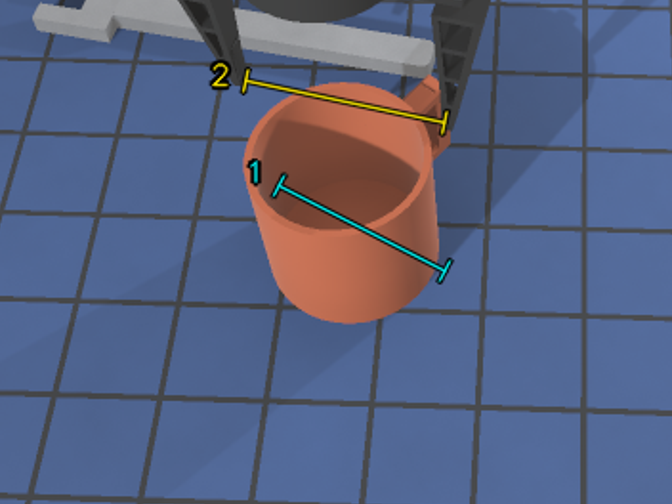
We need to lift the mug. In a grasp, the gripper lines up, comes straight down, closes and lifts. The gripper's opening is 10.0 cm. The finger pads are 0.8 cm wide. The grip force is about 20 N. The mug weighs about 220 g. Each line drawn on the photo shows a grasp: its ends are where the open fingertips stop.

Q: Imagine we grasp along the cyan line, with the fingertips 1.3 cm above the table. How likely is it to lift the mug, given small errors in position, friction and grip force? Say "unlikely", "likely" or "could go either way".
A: likely
